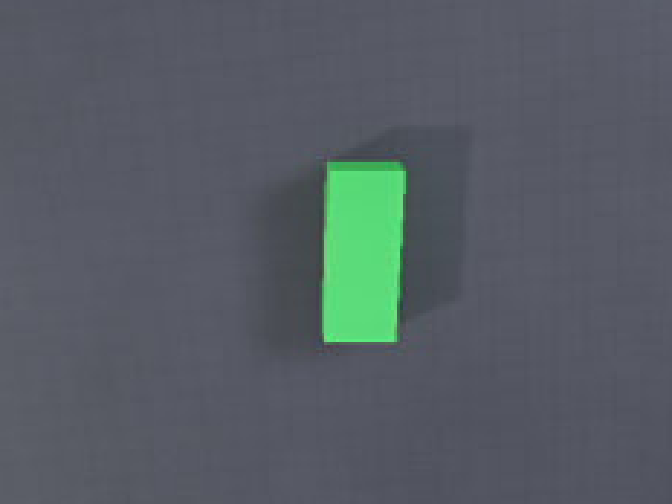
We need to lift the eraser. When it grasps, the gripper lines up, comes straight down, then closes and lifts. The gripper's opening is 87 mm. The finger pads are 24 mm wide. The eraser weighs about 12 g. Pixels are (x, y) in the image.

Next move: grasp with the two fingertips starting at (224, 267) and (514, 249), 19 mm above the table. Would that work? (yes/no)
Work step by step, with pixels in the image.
Way in: clear.
Between the pads: nothing. They close 7 mm short of it.
Answer: no
